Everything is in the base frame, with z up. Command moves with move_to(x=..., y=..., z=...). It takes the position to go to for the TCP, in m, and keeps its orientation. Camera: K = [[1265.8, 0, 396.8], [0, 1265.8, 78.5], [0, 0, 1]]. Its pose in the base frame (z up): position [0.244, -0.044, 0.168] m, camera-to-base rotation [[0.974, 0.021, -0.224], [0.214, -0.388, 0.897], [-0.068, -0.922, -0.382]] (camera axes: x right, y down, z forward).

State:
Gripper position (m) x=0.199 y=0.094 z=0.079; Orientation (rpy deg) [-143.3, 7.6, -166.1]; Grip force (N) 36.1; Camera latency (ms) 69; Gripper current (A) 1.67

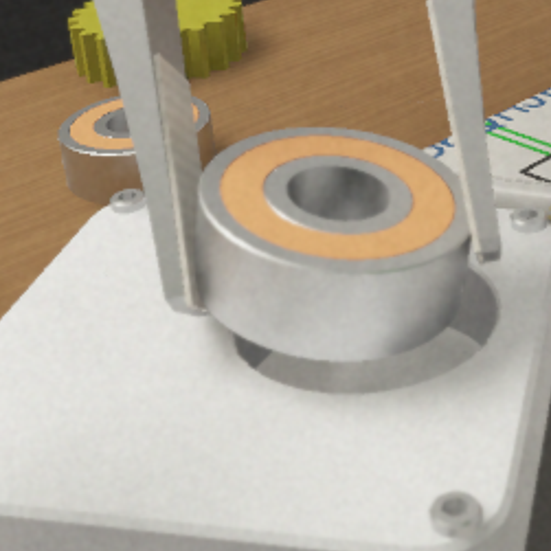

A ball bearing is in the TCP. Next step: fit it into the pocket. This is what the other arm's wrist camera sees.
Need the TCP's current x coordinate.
0.199
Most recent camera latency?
69 ms
